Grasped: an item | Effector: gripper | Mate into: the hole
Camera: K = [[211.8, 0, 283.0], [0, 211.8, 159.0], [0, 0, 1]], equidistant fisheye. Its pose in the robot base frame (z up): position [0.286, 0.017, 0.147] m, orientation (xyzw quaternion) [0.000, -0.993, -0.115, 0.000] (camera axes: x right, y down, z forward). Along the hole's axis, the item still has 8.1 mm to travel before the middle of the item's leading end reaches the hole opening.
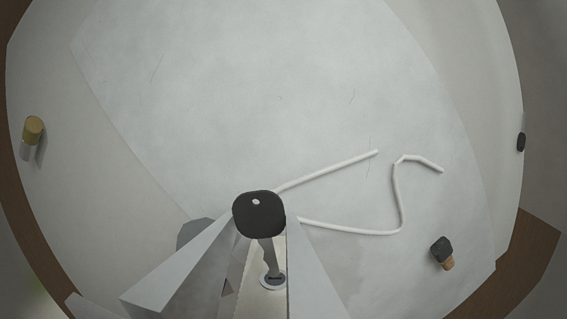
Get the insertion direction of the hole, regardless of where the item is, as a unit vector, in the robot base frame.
[0.00, 1.00, 0.00]
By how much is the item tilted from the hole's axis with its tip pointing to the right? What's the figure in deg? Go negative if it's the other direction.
9
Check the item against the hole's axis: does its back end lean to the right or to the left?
Left
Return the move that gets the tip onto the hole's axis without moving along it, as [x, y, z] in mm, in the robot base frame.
[0.0, 0.0, -6.3]
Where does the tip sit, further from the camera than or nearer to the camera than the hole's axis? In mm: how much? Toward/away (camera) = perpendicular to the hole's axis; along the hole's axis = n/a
6.3 mm nearer
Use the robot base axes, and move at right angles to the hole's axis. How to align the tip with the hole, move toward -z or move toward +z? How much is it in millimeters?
6.3 mm -z
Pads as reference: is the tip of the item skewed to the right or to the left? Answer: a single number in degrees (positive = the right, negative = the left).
9
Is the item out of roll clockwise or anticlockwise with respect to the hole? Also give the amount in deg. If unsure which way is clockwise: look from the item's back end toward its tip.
Unclear from this view: probably between 15 degrees clockwise and 13 degrees anticlockwise. I'd look again from closer, or from another side.
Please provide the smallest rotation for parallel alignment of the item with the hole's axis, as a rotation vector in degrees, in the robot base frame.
[-1, 0, -9]
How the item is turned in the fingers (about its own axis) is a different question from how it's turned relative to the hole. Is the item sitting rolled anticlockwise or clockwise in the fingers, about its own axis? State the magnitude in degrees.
Can't tell exactly from this view: probably between 7 degrees clockwise and 21 degrees anticlockwise. A closer look or another angle would help.
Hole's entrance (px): (274, 278)
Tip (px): (274, 276)
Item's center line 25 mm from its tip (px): (265, 244)
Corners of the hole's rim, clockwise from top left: (268, 277), (281, 277), (281, 279), (268, 279)
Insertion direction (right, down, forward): [0.00, 0.97, 0.23]
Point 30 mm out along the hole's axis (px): (273, 241)
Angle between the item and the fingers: 91 degrees
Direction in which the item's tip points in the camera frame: [0.16, 0.96, 0.21]
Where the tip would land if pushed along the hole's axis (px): (274, 285)
